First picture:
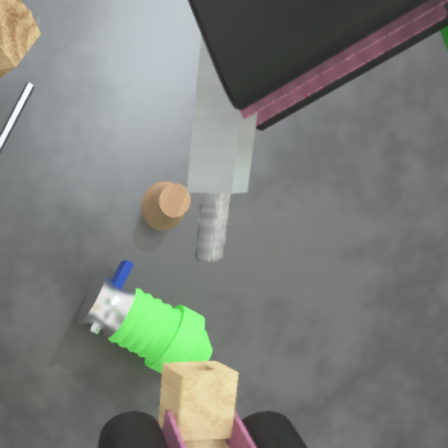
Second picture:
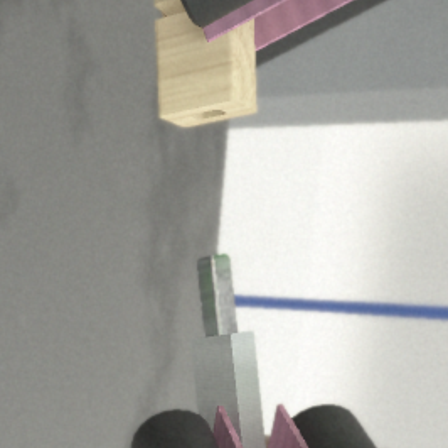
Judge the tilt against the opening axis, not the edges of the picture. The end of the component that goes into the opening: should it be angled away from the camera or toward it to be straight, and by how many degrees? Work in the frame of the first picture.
Toward the camera, 4°
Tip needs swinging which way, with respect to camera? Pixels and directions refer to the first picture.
Toward the camera.
